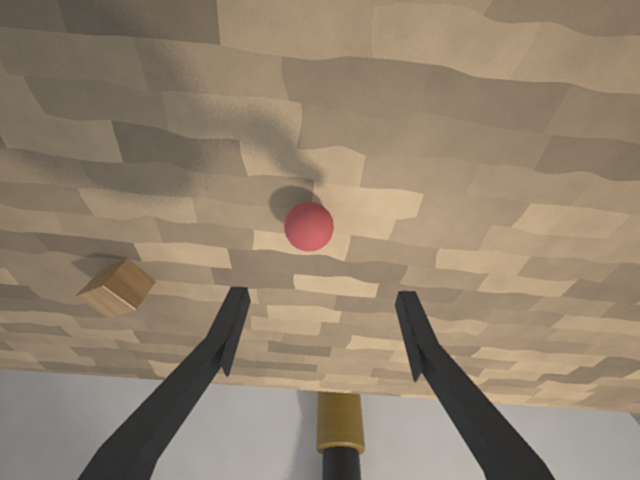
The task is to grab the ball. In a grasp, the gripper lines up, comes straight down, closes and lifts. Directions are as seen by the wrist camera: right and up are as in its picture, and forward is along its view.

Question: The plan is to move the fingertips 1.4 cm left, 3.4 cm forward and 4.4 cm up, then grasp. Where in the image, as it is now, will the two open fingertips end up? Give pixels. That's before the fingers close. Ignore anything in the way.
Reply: (241, 208) and (354, 210)

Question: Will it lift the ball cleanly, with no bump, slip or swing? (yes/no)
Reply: no
